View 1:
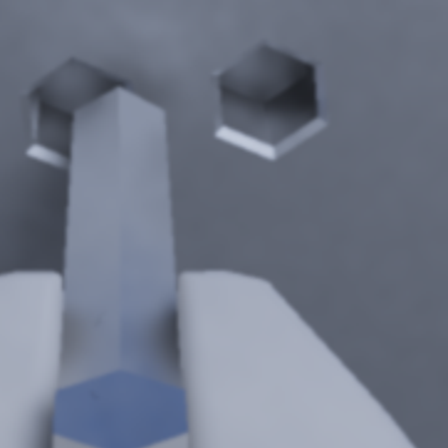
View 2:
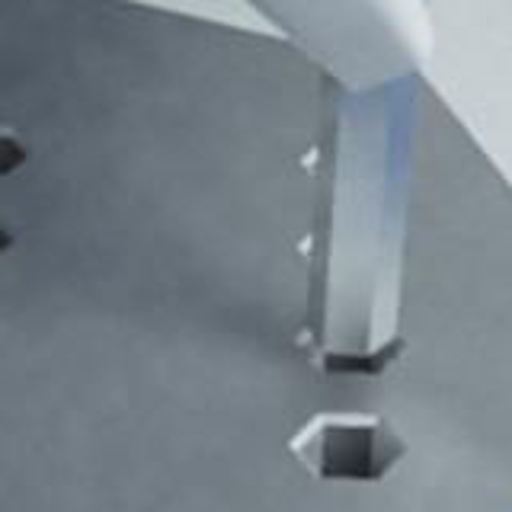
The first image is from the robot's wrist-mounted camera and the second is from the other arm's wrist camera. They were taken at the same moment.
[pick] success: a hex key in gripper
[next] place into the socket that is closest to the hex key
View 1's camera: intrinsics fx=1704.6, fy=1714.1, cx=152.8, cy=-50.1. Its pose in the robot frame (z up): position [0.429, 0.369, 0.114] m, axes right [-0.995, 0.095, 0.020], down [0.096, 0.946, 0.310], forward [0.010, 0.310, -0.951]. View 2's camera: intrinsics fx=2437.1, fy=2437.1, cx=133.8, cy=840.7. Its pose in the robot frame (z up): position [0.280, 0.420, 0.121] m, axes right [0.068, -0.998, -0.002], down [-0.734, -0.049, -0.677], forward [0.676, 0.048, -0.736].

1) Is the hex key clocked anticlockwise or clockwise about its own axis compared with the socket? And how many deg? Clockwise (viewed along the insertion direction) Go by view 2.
5.7° clockwise
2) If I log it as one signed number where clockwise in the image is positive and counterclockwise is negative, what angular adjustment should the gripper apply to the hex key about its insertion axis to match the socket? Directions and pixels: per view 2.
-5.7°
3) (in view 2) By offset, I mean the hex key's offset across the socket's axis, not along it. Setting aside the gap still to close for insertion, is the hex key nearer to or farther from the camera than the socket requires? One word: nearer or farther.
nearer
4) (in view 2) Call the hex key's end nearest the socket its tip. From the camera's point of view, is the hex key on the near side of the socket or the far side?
The near side.
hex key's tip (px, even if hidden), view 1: [119, 132]
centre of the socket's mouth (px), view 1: [79, 118]
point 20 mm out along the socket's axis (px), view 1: [71, 263]
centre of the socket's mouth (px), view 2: [350, 343]
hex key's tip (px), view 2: [350, 335]
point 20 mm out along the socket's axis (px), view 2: [368, 110]
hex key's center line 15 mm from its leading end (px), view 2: [363, 160]
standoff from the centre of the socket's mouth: 2.6 mm
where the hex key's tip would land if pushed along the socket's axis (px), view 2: [347, 363]
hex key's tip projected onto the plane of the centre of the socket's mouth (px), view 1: [119, 116]
